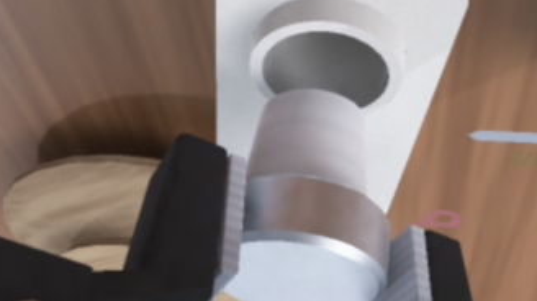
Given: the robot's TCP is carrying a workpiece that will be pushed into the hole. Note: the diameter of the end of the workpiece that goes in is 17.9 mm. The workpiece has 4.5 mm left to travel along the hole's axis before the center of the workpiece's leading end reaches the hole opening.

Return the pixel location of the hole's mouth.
[324, 75]

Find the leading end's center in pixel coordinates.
[313, 122]

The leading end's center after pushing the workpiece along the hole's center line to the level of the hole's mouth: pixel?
[316, 98]

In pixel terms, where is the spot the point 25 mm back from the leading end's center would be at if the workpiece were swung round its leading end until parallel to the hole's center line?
[292, 273]

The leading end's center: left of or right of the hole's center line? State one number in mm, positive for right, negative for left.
-1

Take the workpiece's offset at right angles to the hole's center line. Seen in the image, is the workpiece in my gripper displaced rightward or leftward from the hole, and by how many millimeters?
Leftward, 1 mm

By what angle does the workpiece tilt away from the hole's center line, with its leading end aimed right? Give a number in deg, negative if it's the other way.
0

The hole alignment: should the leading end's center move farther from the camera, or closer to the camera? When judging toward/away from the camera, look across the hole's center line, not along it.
closer

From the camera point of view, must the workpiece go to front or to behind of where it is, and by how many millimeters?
To front, 6 mm
